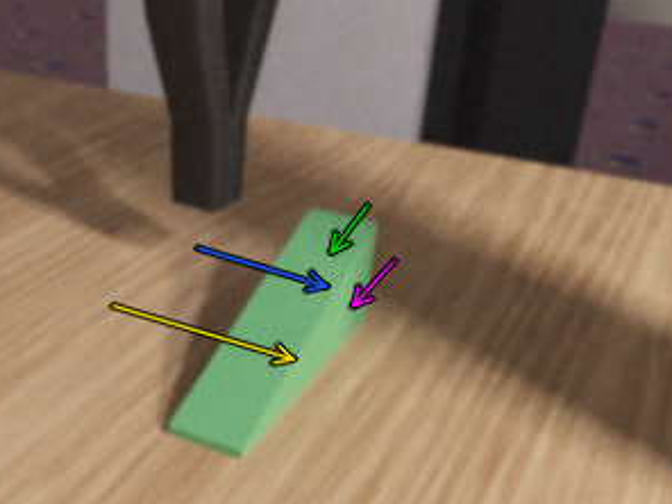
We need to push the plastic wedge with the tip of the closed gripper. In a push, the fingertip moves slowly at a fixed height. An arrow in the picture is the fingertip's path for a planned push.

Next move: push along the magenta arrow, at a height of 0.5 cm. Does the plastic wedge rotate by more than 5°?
No
